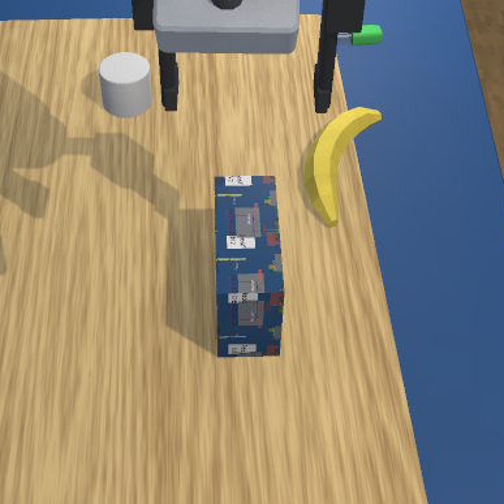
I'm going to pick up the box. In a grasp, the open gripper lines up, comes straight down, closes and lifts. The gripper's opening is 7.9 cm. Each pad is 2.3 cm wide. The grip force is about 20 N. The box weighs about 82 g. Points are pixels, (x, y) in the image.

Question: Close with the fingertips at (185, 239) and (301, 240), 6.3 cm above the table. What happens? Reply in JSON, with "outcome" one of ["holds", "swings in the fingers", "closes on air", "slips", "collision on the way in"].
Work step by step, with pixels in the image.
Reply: Way in: clear.
The fingers overlap it by 0.9 cm from their tips.
Width at the pads: 4.3 cm
Once gripped, the pads press on it head-on.
Weight: about 82 g
Center of mass: (246, 265), 0.1 cm horizontally from the middle of where it's gripped
The pads can hold that.
Answer: {"outcome": "holds"}
